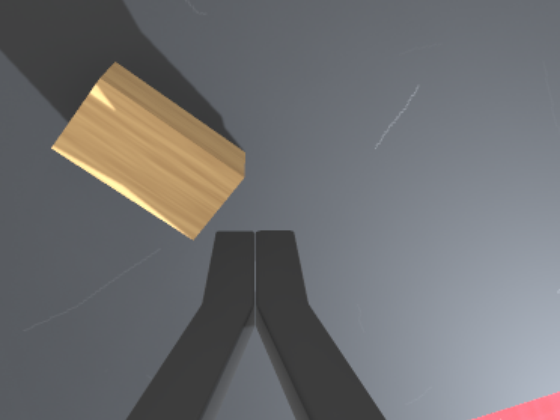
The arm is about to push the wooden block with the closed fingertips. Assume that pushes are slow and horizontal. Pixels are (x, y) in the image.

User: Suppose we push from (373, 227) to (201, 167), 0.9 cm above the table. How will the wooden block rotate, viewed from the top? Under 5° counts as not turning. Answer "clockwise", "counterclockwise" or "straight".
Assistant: straight
